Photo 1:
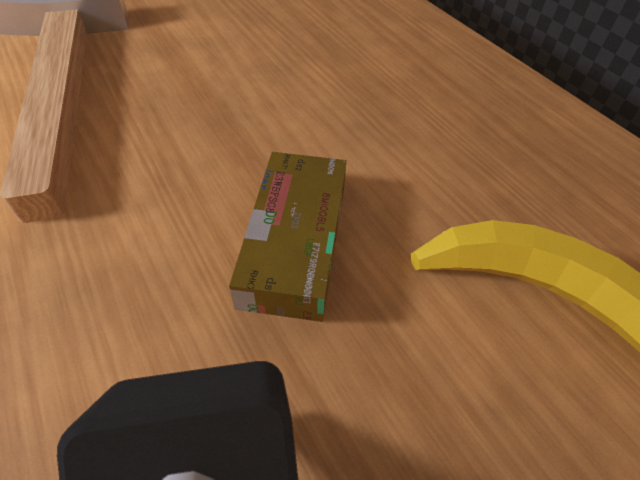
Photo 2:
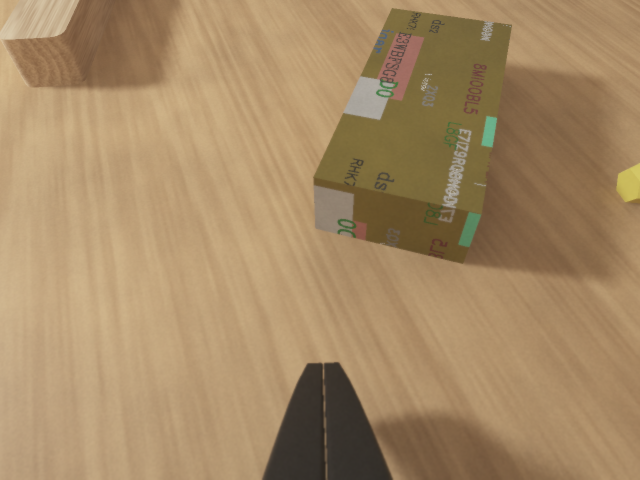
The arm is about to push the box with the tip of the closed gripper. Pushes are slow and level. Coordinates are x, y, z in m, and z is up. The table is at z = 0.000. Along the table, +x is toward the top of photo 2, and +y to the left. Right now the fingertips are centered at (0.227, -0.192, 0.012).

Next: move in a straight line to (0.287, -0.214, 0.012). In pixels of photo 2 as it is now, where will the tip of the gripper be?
(390, 203)

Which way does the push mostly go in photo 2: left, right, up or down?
up

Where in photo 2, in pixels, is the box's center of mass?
(422, 117)

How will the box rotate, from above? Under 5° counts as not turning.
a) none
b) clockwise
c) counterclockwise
a

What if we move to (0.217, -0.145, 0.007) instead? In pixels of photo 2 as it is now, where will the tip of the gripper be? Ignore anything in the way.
(136, 425)

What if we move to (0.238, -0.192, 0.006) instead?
(323, 349)

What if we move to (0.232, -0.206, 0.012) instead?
(377, 359)

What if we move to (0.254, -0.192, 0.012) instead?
(323, 290)

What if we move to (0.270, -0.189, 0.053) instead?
(306, 143)
